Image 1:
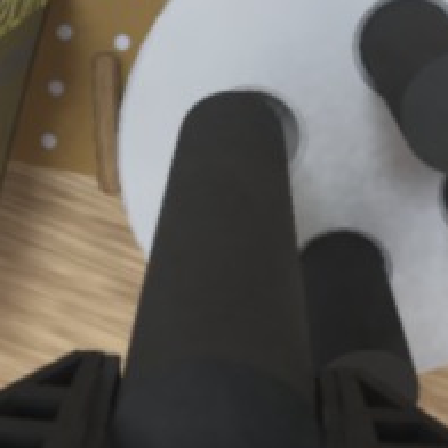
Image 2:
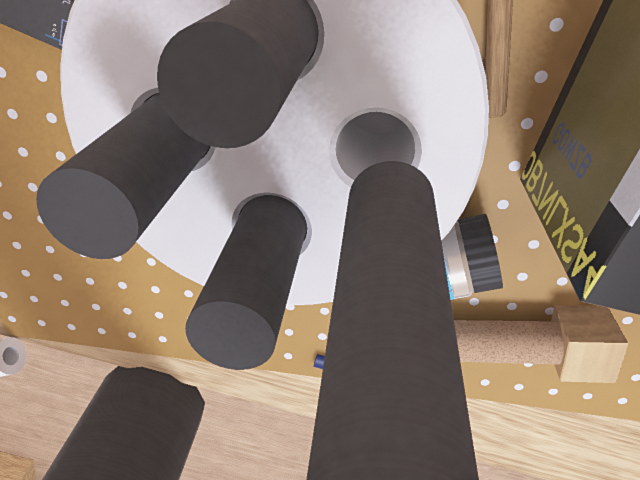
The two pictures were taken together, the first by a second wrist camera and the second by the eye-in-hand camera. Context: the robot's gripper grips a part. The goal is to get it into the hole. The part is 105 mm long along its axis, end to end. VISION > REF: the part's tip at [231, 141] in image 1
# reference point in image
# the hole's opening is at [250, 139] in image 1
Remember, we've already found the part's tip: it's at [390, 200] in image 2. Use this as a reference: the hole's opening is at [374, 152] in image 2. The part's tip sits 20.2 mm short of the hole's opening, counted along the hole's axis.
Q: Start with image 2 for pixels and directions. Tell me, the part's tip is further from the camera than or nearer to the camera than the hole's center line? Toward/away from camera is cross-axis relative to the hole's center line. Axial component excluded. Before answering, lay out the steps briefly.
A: Image 2: tip at [390, 200], hole at [374, 152]
Image 1: tip at [231, 141], hole at [250, 139]
Let g be the gap along the axis, d the offset away from image 2's camera, and s the offset to the right in image 2
s ≈ 5.2 mm
In image 2 it looks 13.2 mm out along the axis: 0.39 g + 0.92 d - 0.04 s = 13.2
In image 1 it looks 0.3 mm out along the axis: 0.33 g - 0.94 d - 0.12 s = 0.3
Solving: g = 20.1 mm, d = 6.1 mm
Answer: Further
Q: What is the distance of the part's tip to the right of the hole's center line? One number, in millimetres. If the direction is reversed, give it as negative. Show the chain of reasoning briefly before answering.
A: Tip at [390, 200], hole at [374, 152]
Gap along the axis ≈ 20.2 mm
Pushed straight in, it lands at [390, 170]
Its miss has a component of 16.5 px to the right
Scale that way ≈ 3.16 px/mm
Offset = 16.5 / 3.16 = 5.2 mm
Answer: 5.2
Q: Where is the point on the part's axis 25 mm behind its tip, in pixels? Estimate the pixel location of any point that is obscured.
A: [391, 247]
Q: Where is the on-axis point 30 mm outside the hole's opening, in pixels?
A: [371, 196]
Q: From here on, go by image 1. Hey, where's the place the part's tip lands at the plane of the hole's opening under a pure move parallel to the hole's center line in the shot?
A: [233, 115]
